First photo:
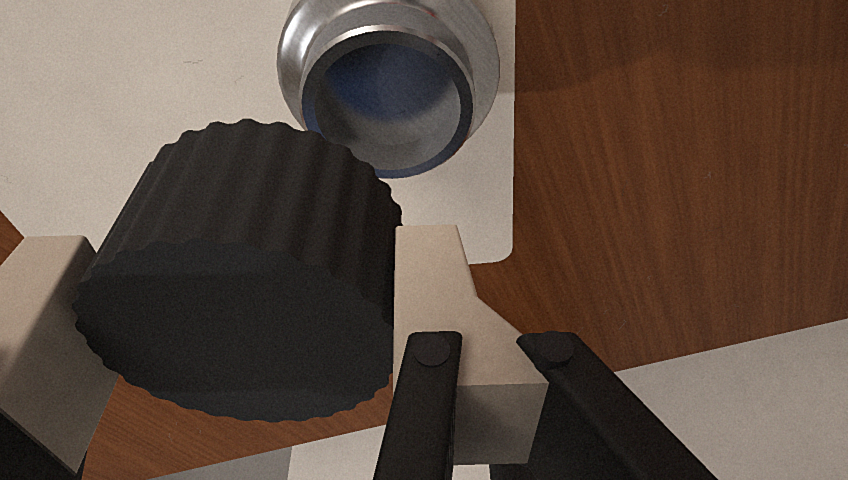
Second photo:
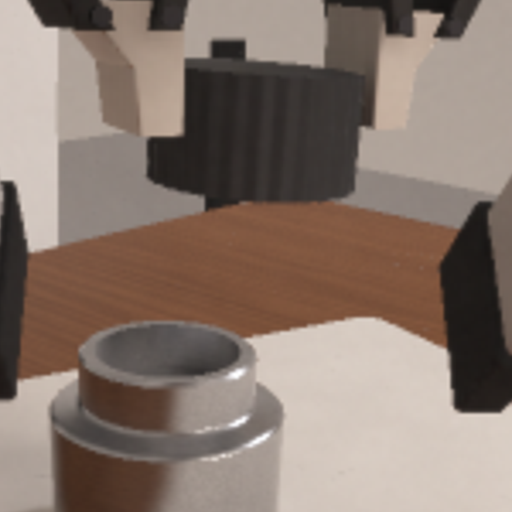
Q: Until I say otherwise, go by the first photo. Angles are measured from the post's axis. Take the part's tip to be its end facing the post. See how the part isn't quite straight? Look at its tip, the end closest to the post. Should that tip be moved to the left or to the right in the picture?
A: Left

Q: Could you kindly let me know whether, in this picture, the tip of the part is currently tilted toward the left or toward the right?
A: The tip is tilted toward the right.

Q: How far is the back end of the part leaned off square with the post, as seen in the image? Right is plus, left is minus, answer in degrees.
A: -2°

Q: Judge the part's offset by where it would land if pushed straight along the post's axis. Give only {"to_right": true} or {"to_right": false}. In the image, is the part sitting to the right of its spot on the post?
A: {"to_right": false}

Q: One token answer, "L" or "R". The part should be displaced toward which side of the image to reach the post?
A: R

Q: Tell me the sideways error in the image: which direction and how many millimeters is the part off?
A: Left, 20 mm
